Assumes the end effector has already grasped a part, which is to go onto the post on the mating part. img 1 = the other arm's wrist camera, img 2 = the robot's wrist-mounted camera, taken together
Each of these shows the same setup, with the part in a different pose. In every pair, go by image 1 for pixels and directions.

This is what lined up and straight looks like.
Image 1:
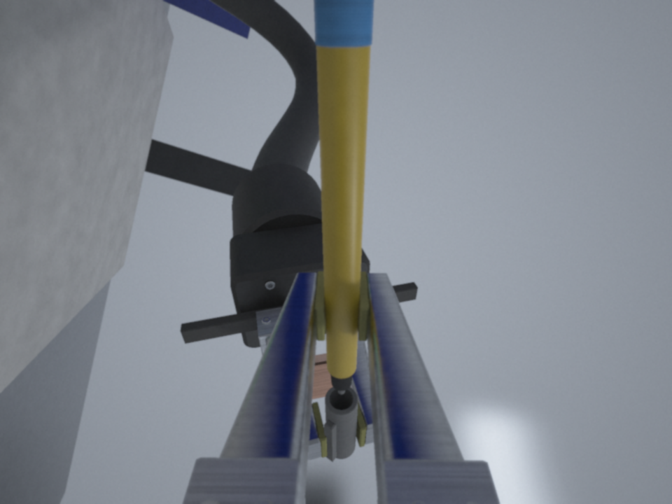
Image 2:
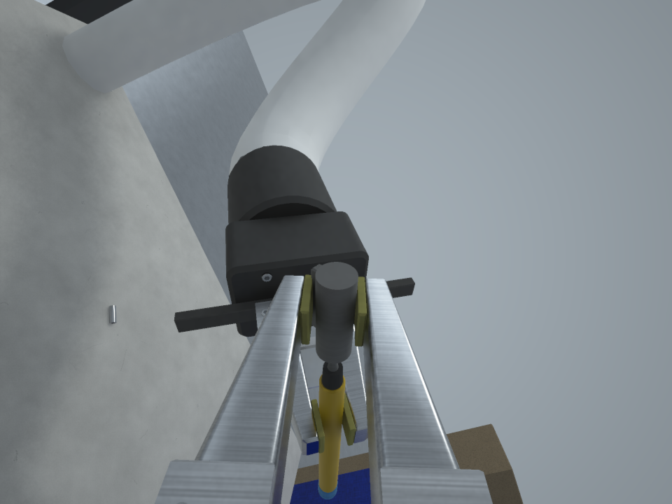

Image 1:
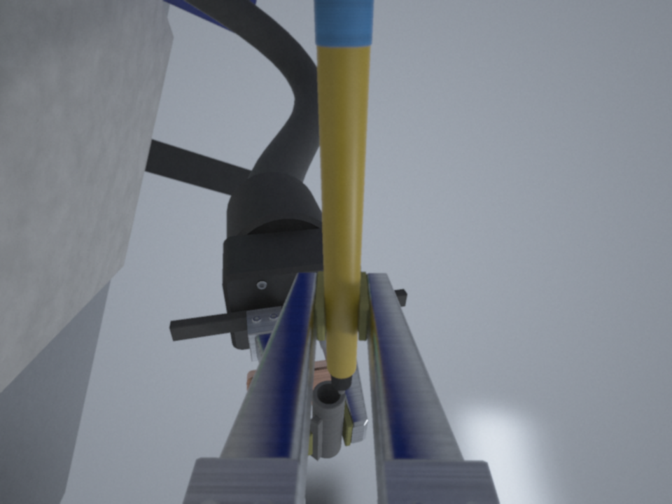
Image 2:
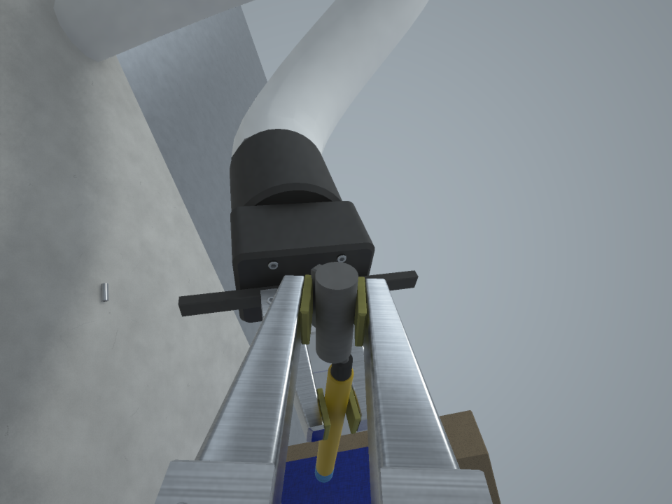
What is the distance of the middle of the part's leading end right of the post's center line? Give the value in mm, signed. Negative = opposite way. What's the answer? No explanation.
-4.3

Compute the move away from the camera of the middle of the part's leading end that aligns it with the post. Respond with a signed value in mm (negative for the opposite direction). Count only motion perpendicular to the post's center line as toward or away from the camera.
-1.3

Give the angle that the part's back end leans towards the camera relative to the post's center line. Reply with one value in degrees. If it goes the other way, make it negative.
3

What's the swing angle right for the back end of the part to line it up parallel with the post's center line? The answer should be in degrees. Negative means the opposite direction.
2

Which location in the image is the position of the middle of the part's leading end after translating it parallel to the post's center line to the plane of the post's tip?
(328, 388)

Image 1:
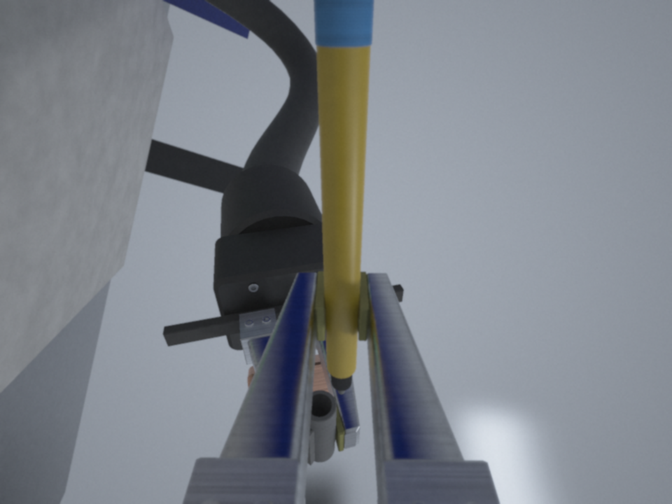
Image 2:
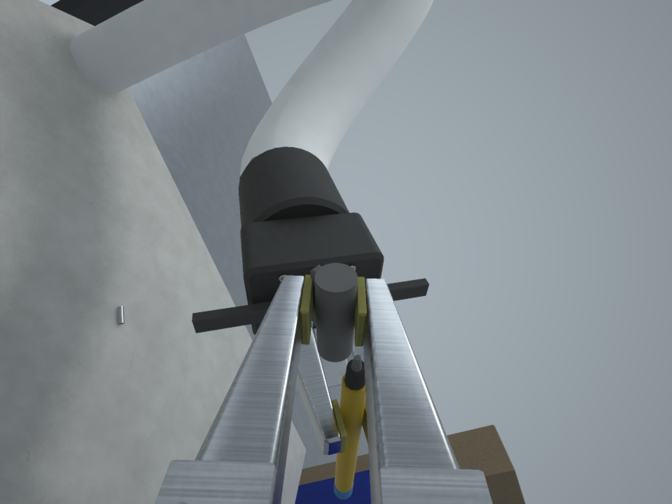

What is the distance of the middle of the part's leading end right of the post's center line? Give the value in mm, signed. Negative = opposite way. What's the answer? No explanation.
-7.4

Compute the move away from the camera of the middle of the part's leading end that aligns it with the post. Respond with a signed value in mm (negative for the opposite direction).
1.8

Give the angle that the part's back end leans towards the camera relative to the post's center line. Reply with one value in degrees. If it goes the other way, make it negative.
-2

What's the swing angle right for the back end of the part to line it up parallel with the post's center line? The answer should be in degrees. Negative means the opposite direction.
1

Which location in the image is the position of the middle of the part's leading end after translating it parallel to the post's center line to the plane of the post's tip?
(319, 397)

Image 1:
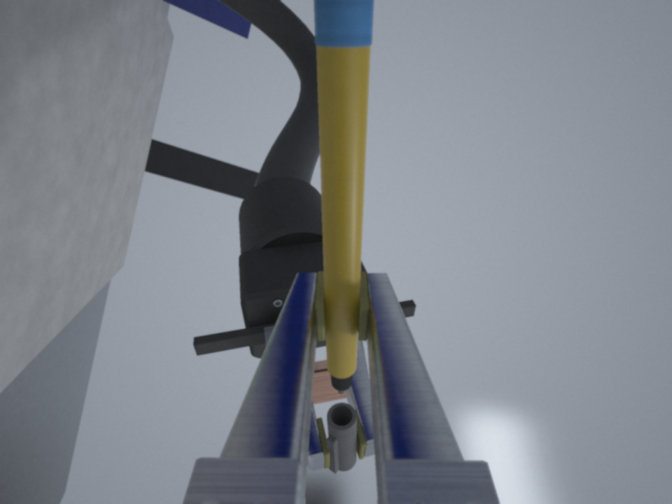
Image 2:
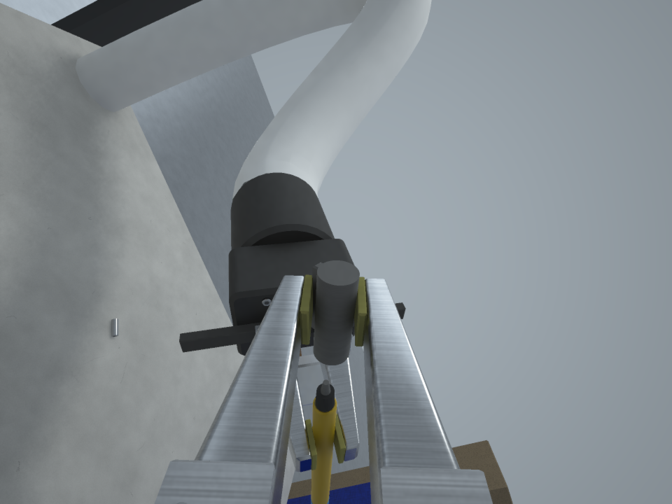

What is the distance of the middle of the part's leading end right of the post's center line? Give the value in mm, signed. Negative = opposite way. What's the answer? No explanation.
0.1

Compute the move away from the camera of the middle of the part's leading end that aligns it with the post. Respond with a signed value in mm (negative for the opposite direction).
-4.0

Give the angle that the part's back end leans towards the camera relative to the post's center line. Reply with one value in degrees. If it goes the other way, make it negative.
2

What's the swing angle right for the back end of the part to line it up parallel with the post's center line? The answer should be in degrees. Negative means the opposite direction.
-2

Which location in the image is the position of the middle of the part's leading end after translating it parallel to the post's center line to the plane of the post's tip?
(341, 381)
